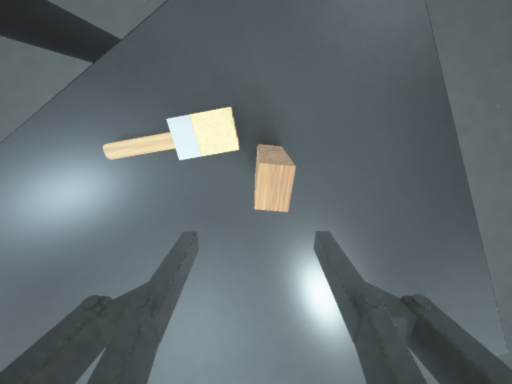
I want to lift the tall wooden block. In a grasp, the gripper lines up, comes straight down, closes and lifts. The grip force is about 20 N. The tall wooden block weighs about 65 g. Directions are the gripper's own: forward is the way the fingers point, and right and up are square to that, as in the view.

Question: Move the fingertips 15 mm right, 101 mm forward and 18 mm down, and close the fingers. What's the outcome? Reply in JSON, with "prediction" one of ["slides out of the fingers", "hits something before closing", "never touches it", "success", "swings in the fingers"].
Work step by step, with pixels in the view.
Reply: Open fingertips: (241, 196) and (300, 195)
Their height above the table: 60 mm
Way in: clear.
The fingers overlap it by 35 mm from their tips.
Width at the pads: 28 mm
Once gripped, the pads press on it head-on.
Weight: about 65 g
Center of mass: (270, 172), 19 mm horizontally from the middle of where it's gripped
The pads can hold that.
Answer: {"prediction": "success"}

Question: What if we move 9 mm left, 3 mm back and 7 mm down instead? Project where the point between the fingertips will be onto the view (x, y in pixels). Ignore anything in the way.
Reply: (239, 255)

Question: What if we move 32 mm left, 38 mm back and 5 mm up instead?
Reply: (160, 296)
